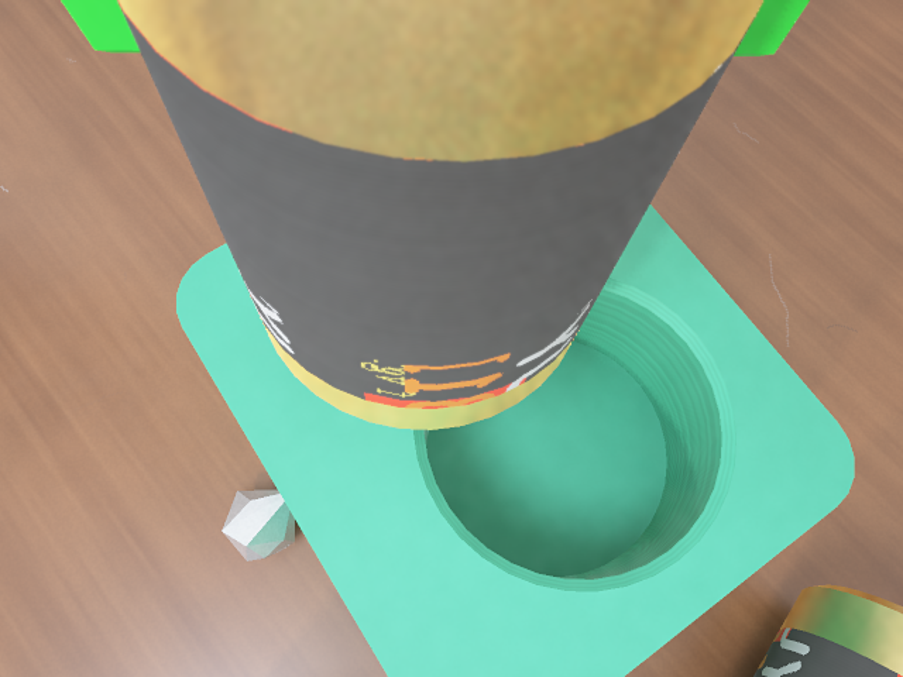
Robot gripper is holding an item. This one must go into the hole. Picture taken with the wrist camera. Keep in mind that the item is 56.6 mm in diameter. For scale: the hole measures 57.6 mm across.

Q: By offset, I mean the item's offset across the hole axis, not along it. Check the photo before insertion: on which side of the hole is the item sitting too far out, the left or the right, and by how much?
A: The left, 33.9 mm
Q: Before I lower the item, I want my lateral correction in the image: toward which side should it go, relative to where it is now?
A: The right.
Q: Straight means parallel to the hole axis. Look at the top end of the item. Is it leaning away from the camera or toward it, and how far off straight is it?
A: Away from the camera, 6 degrees
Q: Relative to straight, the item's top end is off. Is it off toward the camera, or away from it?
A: away
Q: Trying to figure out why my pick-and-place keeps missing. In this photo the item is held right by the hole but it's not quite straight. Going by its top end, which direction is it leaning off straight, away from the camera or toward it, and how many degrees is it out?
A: Away from the camera, 6°
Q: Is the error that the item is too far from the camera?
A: Yes
